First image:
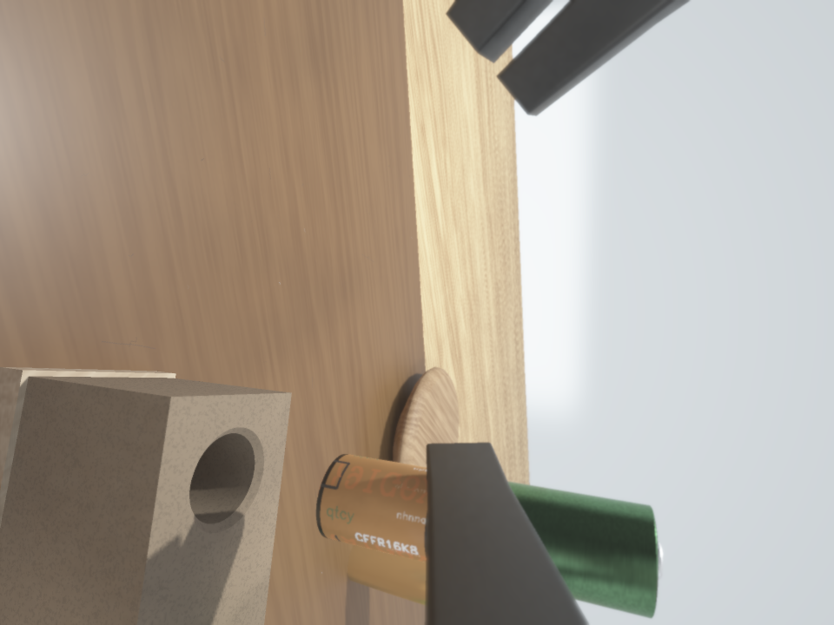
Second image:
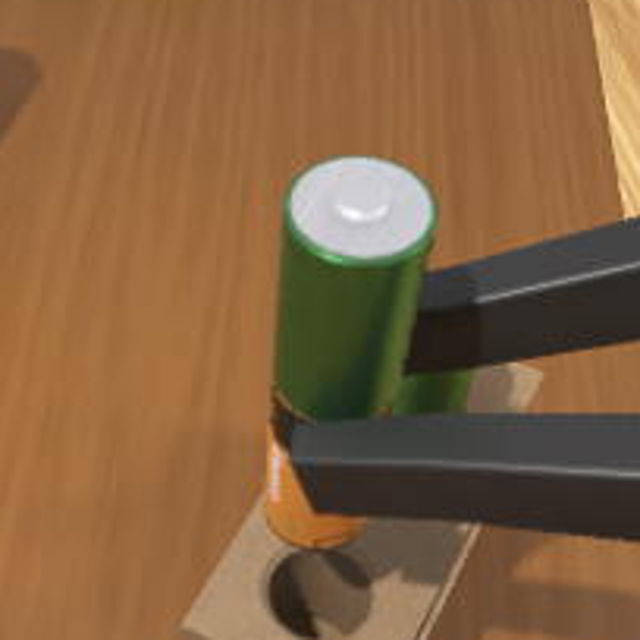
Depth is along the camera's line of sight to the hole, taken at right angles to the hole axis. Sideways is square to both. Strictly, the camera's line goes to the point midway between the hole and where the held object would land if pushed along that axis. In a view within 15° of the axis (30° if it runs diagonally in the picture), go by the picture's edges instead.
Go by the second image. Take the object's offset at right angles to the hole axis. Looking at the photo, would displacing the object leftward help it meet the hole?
No
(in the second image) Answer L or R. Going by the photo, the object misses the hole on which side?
L
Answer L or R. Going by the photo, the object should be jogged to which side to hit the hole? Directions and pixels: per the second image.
R
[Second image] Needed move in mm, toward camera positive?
1 mm
